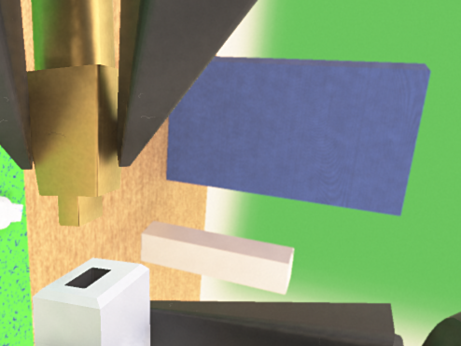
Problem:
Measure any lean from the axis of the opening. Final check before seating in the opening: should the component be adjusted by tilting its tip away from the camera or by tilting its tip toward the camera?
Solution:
It should be adjusted by tilting its tip 2° away from the camera.

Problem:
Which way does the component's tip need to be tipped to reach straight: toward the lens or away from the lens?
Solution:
Away from the lens, by 2°.

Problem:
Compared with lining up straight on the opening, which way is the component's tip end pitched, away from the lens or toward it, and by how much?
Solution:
Toward the lens, 2°

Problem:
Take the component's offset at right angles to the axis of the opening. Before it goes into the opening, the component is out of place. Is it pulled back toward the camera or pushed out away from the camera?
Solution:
Pulled back

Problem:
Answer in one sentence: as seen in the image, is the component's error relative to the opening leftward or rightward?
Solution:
Its error is leftward.
